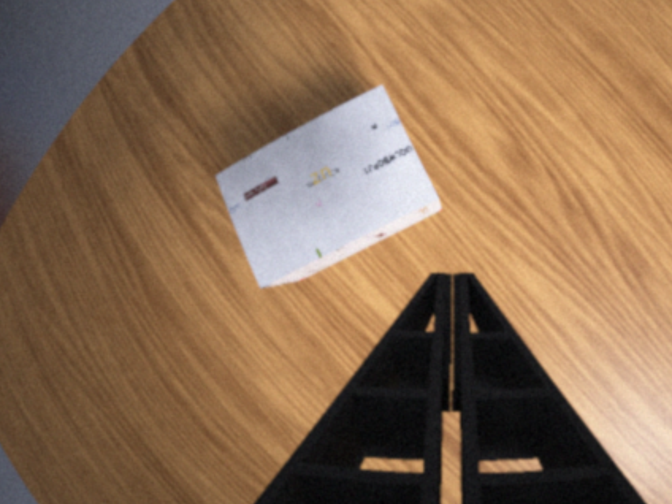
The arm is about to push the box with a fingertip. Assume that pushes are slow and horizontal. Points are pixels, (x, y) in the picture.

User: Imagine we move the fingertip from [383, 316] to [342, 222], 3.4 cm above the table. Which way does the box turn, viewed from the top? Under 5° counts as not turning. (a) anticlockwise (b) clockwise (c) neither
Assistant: c
